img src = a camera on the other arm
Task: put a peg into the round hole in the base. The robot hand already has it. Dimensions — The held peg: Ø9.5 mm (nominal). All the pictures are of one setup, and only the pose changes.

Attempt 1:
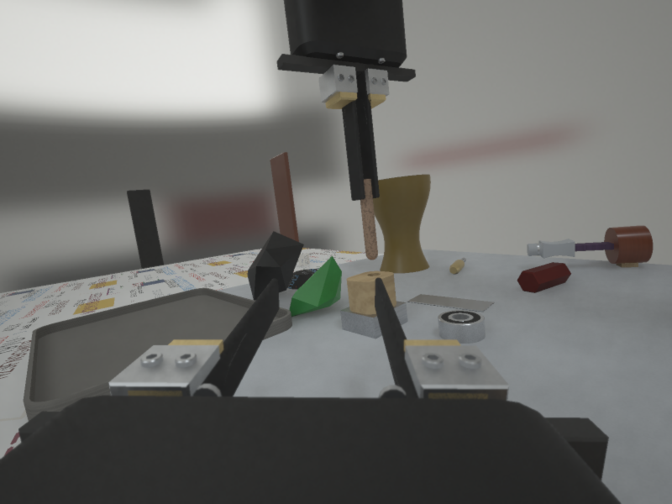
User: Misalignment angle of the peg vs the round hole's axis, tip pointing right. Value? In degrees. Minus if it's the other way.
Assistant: 0
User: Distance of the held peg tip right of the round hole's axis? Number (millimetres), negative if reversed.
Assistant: 0.0
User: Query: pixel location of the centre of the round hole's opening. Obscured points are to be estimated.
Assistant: (374, 274)
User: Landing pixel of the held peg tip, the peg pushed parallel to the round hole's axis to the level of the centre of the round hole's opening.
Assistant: (374, 274)
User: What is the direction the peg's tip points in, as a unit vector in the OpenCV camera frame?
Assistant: [0.12, 0.98, 0.13]
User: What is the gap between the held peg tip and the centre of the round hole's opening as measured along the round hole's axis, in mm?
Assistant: 11.6 mm

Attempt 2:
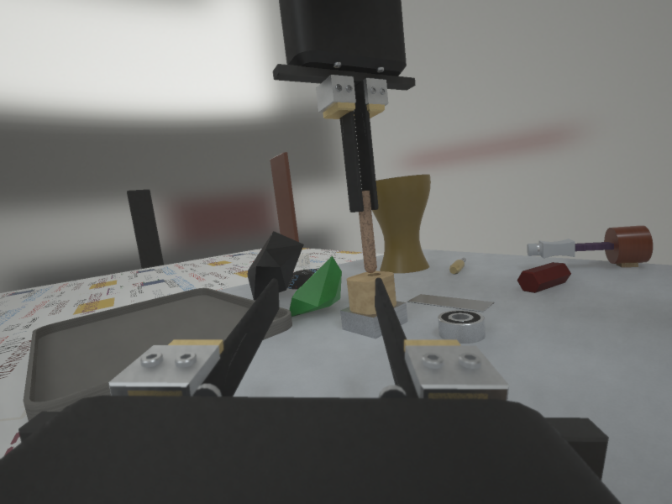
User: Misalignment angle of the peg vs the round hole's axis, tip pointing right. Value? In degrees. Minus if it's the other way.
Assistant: 0
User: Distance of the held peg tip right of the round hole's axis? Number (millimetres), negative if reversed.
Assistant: -1.9
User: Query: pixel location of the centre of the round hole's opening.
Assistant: (374, 274)
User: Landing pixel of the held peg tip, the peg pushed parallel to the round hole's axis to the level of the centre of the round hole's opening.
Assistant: (371, 276)
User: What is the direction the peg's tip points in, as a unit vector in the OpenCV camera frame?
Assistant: [0.12, 0.98, 0.13]
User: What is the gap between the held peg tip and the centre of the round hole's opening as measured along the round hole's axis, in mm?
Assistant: 3.0 mm

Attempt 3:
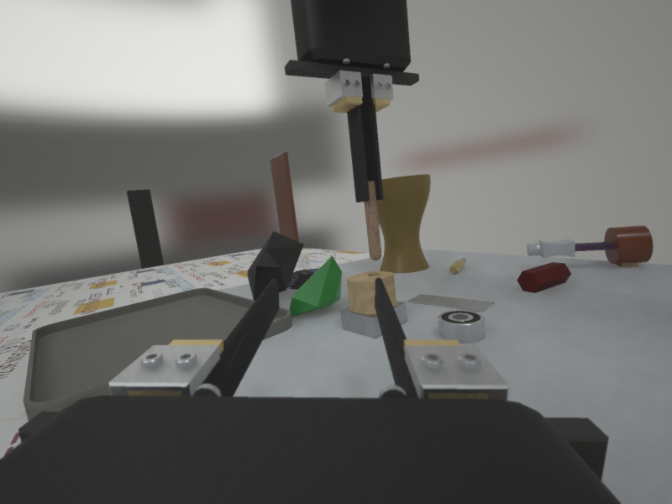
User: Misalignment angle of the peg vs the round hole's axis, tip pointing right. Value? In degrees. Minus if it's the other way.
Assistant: 0
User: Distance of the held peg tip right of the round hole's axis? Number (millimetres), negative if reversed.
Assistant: 2.8
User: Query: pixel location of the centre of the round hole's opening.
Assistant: (374, 274)
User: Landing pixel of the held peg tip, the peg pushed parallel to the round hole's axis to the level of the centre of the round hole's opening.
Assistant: (377, 273)
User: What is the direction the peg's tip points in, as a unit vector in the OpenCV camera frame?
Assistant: [0.11, 0.99, 0.09]
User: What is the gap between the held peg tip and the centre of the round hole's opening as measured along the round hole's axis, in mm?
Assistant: 10.1 mm

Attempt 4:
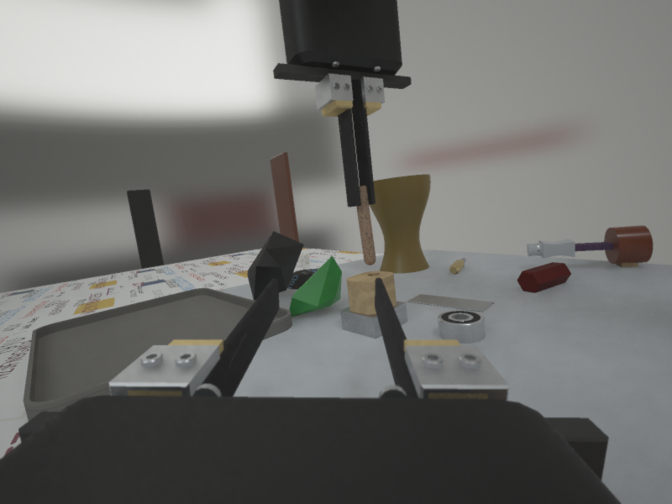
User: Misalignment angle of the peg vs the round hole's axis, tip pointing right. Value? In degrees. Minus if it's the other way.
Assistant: 2
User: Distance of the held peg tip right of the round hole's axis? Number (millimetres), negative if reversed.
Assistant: -1.7
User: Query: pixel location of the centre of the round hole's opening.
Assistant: (374, 274)
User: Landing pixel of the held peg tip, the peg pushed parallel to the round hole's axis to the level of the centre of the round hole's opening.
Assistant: (371, 274)
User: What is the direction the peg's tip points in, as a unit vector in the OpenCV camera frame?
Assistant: [0.15, 0.98, 0.15]
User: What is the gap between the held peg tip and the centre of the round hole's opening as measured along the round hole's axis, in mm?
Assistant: 7.3 mm

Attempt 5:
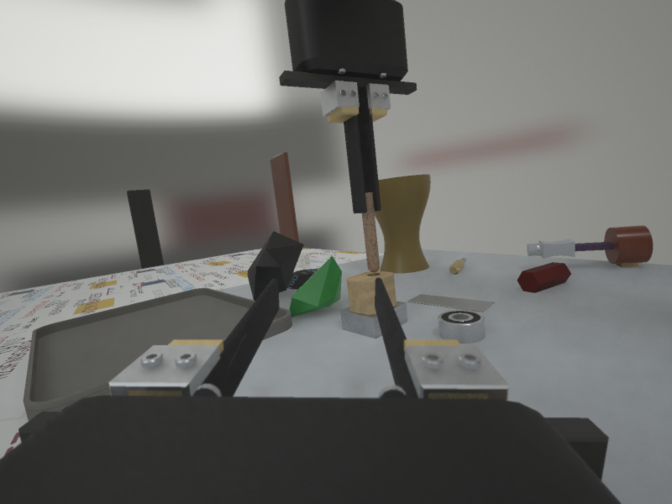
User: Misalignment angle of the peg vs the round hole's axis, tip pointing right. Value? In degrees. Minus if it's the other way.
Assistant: 0
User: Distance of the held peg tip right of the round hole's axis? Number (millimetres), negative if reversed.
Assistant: 0.4
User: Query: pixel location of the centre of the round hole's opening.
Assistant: (374, 274)
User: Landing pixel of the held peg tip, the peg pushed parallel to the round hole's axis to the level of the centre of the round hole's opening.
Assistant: (374, 274)
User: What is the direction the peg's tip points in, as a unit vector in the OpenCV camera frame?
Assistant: [0.12, 0.98, 0.13]
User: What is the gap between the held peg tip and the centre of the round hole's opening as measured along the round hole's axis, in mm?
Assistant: 1.8 mm

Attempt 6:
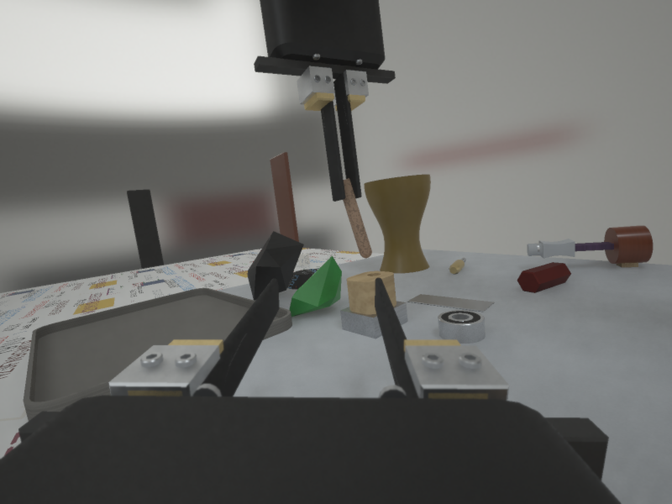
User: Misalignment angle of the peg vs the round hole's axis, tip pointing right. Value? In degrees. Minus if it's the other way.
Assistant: 11
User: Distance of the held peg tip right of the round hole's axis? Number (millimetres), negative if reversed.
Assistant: -3.6
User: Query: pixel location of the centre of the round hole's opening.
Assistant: (374, 274)
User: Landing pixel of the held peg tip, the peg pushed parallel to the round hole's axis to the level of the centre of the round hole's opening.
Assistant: (369, 275)
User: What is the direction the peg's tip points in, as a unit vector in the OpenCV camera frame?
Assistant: [0.31, 0.95, 0.09]
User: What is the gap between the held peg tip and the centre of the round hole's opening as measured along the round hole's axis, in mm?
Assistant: 14.0 mm

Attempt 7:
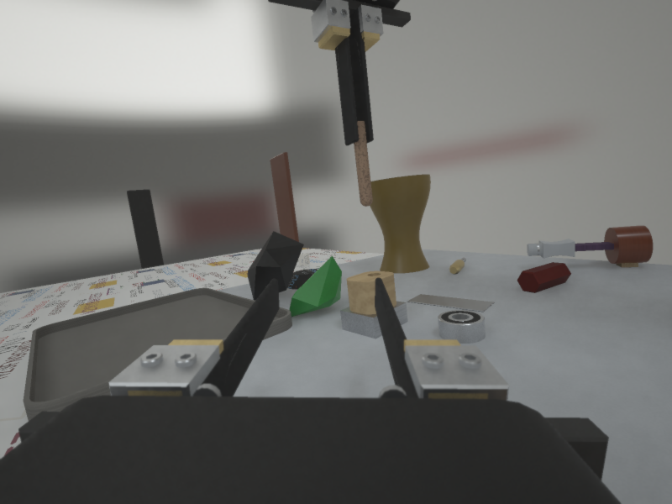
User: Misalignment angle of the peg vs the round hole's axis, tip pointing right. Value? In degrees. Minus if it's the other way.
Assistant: 0
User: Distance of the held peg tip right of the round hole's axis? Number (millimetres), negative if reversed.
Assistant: -0.1
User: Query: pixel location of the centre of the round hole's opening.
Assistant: (374, 274)
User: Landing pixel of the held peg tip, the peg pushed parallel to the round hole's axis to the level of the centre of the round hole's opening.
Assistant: (373, 274)
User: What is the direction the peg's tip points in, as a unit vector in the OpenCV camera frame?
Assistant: [0.12, 0.98, 0.13]
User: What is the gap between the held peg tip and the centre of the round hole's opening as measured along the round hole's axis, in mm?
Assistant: 52.7 mm

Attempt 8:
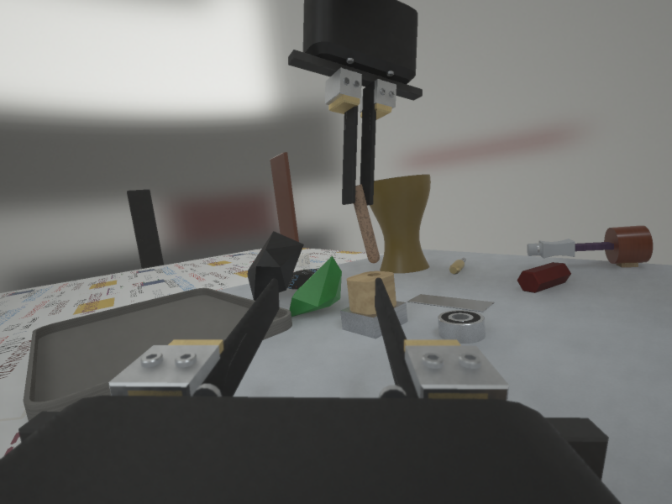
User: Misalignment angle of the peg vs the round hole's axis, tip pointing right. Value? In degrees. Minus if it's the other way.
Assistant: 8
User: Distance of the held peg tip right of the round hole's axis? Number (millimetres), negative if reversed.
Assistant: 1.8
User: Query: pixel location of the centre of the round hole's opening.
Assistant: (374, 274)
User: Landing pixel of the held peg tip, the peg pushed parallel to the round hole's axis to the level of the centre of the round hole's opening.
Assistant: (376, 273)
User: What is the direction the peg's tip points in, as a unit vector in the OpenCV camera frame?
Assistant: [0.27, 0.94, 0.21]
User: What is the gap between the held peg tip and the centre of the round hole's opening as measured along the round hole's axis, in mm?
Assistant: 8.6 mm
